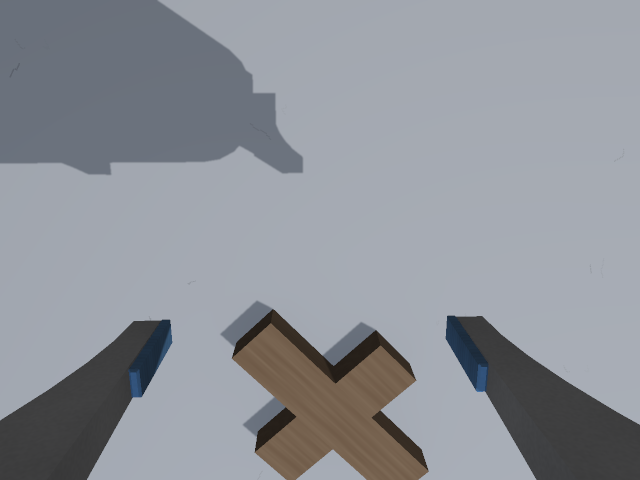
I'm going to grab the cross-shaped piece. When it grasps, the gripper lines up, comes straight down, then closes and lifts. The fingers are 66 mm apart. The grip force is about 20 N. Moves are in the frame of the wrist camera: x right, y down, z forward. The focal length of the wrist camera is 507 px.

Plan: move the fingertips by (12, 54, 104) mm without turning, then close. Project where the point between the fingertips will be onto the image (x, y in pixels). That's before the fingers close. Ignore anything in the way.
(340, 408)

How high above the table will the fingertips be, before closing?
9 mm

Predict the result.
It's held firmly, and lifts cleanly.

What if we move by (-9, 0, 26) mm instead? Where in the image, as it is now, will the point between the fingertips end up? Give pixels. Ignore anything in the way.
(281, 313)

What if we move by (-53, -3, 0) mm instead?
(87, 318)

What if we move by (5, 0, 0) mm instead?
(329, 328)

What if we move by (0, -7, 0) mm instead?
(309, 299)
